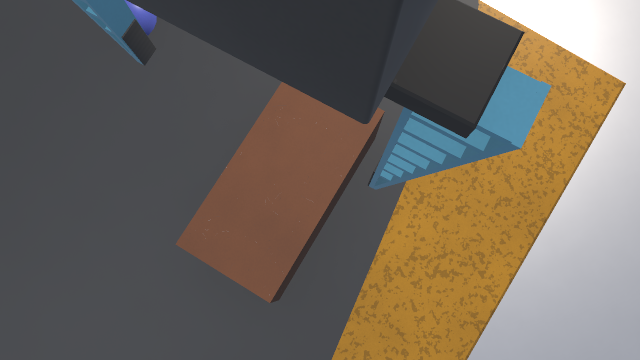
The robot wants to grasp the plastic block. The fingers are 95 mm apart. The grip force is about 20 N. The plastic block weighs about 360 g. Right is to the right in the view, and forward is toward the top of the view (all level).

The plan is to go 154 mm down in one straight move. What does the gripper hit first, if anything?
The table
